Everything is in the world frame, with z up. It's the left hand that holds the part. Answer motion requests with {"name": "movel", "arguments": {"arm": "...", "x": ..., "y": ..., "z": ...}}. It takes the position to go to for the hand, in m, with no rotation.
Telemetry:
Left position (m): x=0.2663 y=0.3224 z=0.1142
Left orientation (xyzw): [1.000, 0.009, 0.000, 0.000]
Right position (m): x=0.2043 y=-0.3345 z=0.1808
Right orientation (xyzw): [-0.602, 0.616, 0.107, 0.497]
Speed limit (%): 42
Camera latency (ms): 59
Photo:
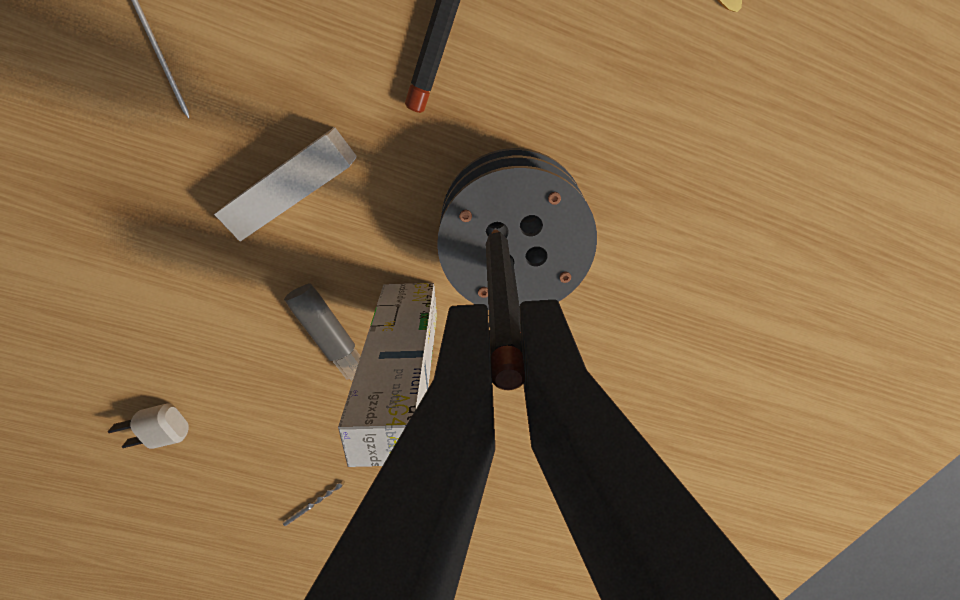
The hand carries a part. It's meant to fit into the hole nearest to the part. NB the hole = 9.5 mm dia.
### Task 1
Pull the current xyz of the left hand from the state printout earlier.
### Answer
x=0.2663 y=0.3224 z=0.1142
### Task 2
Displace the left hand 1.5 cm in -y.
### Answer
{"name": "movel", "arguments": {"arm": "left", "x": 0.2663, "y": 0.3074, "z": 0.1142}}
